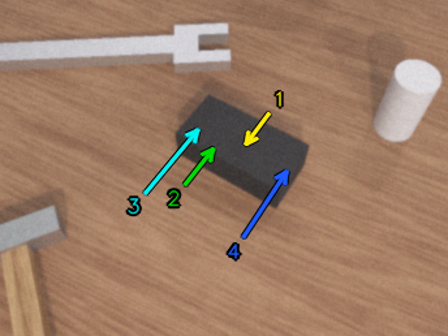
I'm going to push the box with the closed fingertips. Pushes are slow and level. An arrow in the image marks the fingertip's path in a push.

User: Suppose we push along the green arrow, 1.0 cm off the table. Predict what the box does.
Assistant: It slides, and turns clockwise by about 30° (seen from above).
